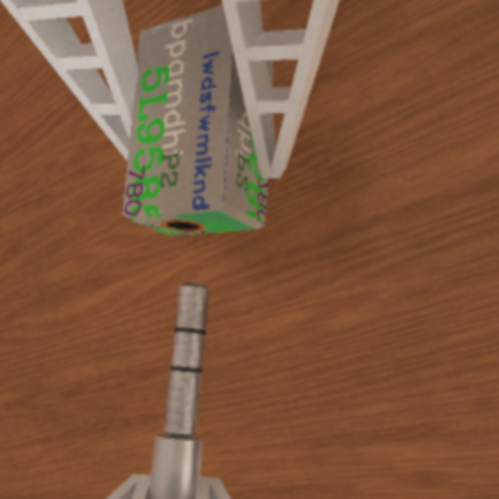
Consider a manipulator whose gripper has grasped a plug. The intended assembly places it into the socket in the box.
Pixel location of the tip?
[195, 284]
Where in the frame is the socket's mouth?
[183, 225]
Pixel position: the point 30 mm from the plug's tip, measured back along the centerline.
[179, 436]
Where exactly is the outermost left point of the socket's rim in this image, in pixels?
[166, 224]
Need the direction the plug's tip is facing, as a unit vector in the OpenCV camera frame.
[0.09, -0.98, 0.15]
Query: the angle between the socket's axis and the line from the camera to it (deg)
76°
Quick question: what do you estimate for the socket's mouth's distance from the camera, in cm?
12.3 cm
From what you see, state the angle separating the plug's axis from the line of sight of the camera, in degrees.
83°
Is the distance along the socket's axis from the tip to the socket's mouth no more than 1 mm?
no
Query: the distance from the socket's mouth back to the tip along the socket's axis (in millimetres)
12.1 mm
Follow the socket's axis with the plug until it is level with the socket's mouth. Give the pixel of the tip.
[199, 226]
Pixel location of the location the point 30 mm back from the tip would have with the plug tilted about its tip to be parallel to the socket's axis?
[184, 437]
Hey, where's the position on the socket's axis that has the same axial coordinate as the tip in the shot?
[178, 283]
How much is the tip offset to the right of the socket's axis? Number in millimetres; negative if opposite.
3.3
